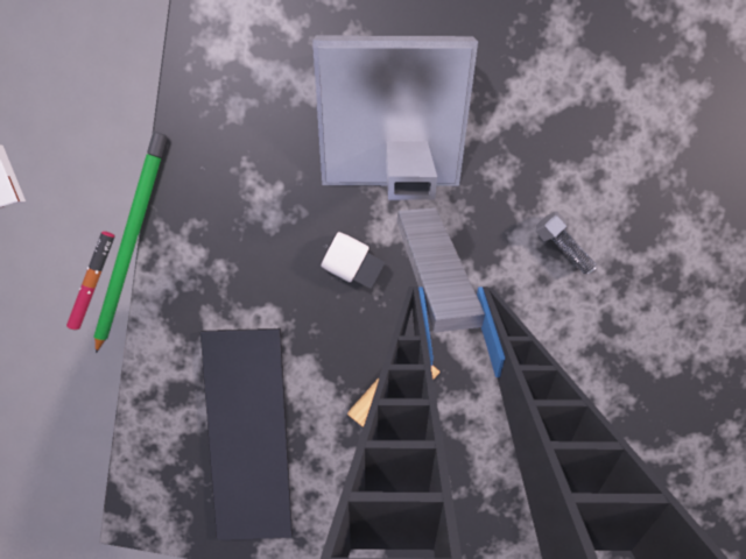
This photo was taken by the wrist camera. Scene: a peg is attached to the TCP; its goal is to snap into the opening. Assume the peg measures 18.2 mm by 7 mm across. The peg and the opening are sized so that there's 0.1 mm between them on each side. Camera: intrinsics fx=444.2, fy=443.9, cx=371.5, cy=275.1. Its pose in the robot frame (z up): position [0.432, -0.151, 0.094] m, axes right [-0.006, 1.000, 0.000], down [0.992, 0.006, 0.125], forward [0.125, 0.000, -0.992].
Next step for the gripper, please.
Tilt the peg's back end 8° to the left and 9° nearer to the camera, pivoting on its tip. Move the peg 1 mm nearer to the camera. Then guide it straight in.
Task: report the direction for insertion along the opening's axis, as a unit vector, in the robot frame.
[-0.49, 0.00, -0.87]
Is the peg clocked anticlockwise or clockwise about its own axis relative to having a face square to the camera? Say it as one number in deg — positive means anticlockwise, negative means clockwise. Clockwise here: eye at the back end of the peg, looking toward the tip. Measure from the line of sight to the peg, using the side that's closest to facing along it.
-22
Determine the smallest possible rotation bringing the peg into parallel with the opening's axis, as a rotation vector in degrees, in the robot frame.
[8, -7, -5]
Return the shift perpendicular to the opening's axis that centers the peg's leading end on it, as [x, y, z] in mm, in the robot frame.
[-1.0, -0.3, 0.6]
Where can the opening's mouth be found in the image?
(412, 188)
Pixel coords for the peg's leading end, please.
(416, 215)
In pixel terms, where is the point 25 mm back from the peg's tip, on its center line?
(430, 250)
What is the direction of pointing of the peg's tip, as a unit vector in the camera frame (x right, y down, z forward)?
[-0.16, -0.68, 0.72]
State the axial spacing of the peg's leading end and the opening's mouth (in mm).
26
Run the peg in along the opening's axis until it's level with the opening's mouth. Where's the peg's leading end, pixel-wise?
(412, 190)
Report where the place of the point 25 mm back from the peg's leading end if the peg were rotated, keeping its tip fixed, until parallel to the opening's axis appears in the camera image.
(421, 245)
